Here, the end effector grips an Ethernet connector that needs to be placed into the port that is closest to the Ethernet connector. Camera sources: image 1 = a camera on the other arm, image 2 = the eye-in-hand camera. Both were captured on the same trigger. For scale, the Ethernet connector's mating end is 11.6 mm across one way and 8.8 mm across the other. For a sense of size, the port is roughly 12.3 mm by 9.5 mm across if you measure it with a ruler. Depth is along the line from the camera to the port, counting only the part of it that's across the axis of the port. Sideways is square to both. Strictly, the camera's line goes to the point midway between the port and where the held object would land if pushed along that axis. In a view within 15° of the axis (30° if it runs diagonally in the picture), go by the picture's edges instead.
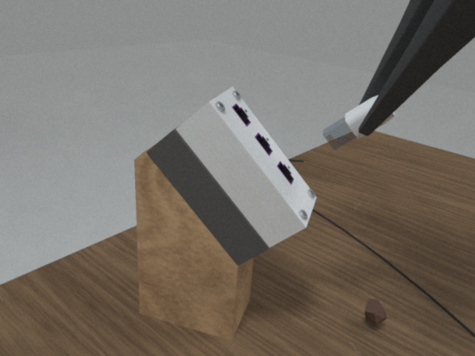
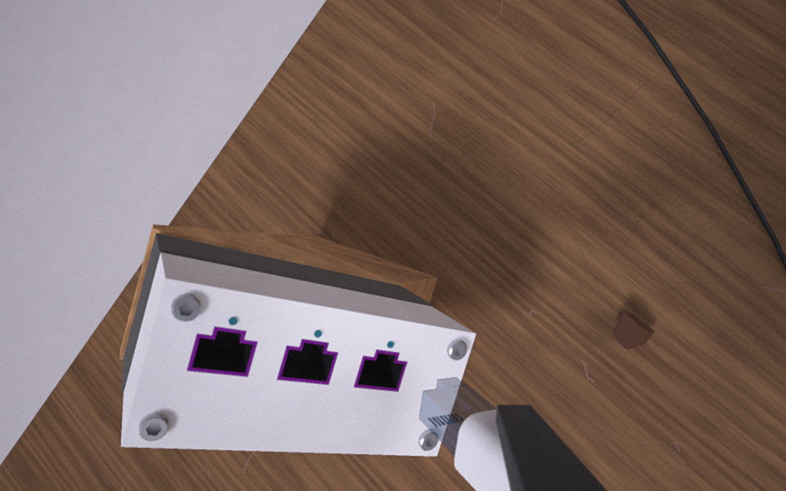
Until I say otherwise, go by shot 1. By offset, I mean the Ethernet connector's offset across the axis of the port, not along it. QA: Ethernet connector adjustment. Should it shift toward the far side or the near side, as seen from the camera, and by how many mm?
Near side, 7 mm
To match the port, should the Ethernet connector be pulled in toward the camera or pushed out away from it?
Pulled in
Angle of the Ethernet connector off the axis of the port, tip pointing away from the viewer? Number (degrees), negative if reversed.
1
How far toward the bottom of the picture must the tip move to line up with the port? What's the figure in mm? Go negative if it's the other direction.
3
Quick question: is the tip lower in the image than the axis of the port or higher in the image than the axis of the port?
higher
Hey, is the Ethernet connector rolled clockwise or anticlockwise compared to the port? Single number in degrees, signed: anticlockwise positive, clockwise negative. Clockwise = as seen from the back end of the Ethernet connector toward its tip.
12
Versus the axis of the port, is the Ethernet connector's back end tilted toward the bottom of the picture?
yes
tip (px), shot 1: (328,139)
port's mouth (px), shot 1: (285,172)
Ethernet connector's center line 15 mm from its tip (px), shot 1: (351,126)
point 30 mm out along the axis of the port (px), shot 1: (327,145)
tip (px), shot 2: (442,400)
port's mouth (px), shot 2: (381,374)
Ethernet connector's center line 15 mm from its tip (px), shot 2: (484,438)
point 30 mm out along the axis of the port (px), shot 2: (437,430)
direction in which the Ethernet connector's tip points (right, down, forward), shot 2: [-0.46, -0.24, 0.86]
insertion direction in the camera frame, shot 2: [-0.44, -0.21, 0.87]
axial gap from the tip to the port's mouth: 30 mm
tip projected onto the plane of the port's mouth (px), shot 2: (384,348)
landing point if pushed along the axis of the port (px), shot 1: (286,166)
